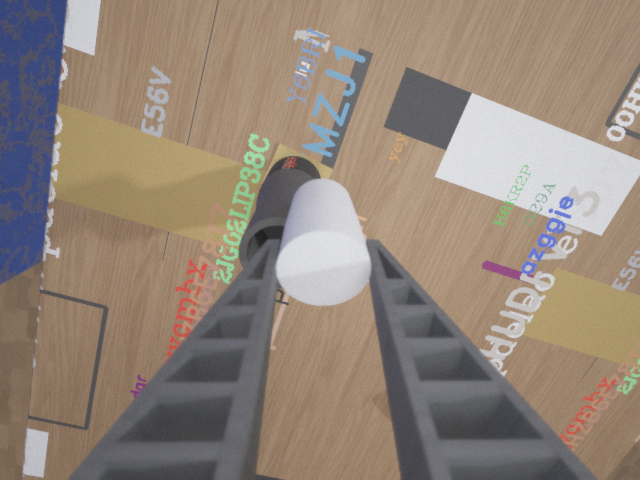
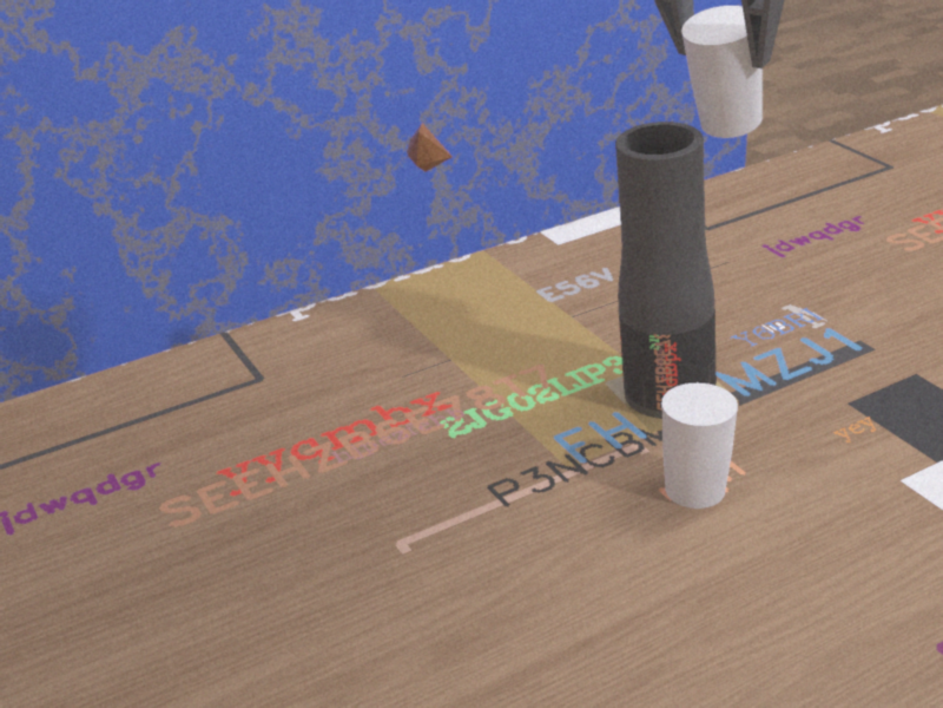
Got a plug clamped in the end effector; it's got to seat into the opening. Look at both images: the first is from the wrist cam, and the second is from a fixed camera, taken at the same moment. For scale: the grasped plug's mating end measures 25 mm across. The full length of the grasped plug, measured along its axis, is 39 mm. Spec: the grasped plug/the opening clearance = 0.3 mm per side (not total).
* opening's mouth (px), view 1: x=278, y=255
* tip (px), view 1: x=321, y=206
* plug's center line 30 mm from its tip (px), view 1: x=323, y=252
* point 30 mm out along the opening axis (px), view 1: x=269, y=295
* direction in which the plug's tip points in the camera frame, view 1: [-0.01, -0.55, 0.84]
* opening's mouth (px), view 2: x=659, y=139
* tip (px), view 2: x=731, y=120
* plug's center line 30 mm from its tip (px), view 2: x=723, y=47
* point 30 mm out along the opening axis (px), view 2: x=655, y=60
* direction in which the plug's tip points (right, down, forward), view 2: [0.23, 0.73, 0.64]
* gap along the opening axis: 2.0 mm
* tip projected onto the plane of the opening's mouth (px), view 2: x=731, y=125
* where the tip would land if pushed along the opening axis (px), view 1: x=321, y=204
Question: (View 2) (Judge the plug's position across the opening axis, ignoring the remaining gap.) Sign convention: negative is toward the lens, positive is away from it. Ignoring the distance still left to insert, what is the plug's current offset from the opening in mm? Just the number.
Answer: 8.1
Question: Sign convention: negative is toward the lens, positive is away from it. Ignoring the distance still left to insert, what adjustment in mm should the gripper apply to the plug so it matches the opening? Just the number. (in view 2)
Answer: -8.1
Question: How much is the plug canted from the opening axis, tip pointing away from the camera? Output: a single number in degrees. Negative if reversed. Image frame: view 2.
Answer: 8.1
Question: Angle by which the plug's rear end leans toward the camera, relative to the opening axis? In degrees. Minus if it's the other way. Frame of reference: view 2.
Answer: 8.1
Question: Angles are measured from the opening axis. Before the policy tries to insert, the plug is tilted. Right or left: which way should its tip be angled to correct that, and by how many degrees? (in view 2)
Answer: Left, 5.2 degrees
